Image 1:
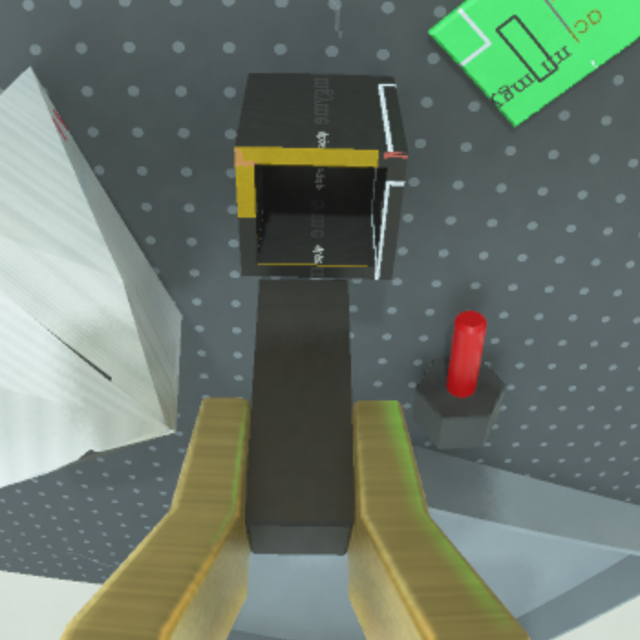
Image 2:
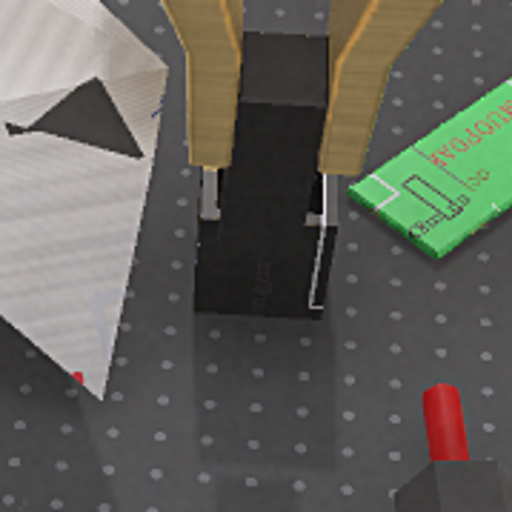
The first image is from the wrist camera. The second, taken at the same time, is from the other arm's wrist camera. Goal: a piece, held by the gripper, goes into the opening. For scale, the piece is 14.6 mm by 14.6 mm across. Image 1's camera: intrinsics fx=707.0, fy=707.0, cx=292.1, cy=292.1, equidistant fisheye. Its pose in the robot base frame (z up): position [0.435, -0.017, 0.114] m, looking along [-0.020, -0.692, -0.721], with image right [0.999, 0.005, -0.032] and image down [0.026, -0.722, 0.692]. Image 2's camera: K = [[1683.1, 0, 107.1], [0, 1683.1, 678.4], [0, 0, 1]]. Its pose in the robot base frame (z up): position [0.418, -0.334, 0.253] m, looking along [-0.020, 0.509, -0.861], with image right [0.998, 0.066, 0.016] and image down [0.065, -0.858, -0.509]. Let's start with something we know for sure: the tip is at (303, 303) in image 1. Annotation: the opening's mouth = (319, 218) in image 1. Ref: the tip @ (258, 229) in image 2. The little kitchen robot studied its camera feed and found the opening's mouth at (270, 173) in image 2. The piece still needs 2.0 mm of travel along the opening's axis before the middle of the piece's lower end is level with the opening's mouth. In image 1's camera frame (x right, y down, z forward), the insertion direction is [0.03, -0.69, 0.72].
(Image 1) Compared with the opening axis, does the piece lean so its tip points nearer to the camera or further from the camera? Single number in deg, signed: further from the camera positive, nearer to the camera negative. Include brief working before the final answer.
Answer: Tip at (303, 303)
30 mm back along its center line: (300, 463)
If it were straight, that would be at (298, 449)
The difference has a component of 15.9 px further from the camera
At about 3.67 px/mm, that's 15.9 / 3.67 = 4.3 mm
Its rear end leans asin(4.3 / 30) = 8° that way, so its tip points nearer to the camera
Answer: -8
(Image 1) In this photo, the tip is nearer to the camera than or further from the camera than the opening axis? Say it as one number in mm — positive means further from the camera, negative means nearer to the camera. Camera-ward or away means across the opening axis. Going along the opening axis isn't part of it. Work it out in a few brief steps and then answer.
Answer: Image 1: tip at (303, 303), opening at (319, 218)
Image 2: tip at (258, 229), opening at (270, 173)
Let g be the gap along the axis, d the offset away from image 1's camera, and s the offset to the right in image 1
s ≈ -2.3 mm
In image 1 it looks 14.7 mm out along the axis: 0.61 g + 0.79 d + 0.01 s = 14.7
In image 2 it looks -10.1 mm out along the axis: 0.74 g - 0.67 d + 0.05 s = -10.1
Solving: g = 2.0 mm, d = 17.1 mm
Answer: 17.1
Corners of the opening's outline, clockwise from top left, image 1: (253, 163), (387, 167), (377, 267), (257, 264)
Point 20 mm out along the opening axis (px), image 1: (318, 307)
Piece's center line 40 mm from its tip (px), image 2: (282, 76)
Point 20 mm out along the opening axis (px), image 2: (281, 88)
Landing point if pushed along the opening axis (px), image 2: (257, 237)
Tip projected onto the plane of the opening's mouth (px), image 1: (303, 295)
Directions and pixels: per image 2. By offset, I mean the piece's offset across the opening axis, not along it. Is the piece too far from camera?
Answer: No
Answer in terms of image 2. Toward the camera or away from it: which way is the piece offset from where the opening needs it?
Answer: Toward
